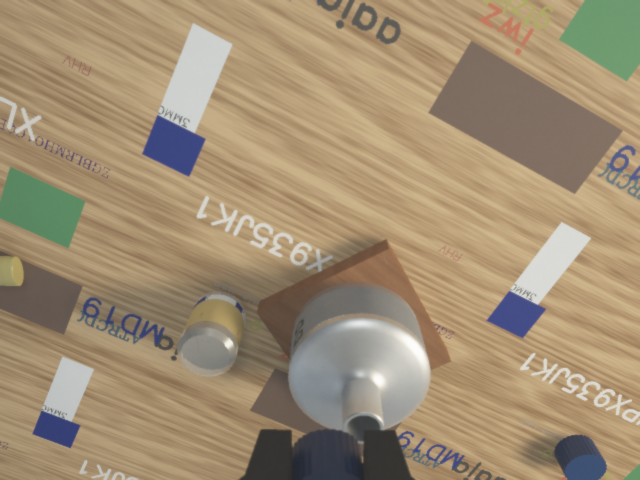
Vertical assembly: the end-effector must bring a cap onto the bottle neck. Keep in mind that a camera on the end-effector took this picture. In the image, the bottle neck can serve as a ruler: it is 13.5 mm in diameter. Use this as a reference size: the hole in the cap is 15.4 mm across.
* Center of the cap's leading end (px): (326, 451)
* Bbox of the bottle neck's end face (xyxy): [342, 412, 384, 444]
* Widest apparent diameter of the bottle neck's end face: 42 px
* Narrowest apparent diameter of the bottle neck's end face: 32 px
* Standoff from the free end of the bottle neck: 22.4 mm
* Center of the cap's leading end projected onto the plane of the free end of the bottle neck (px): (326, 396)
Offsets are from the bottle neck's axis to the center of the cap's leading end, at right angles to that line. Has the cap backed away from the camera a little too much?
No
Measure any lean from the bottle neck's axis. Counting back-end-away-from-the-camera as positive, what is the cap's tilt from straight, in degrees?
9 degrees
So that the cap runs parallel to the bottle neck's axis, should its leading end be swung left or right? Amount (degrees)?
Right, 3°
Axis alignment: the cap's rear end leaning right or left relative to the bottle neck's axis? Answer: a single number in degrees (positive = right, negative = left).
3
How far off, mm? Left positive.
11.4 mm
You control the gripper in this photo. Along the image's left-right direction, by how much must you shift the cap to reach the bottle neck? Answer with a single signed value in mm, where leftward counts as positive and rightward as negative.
-11.4 mm
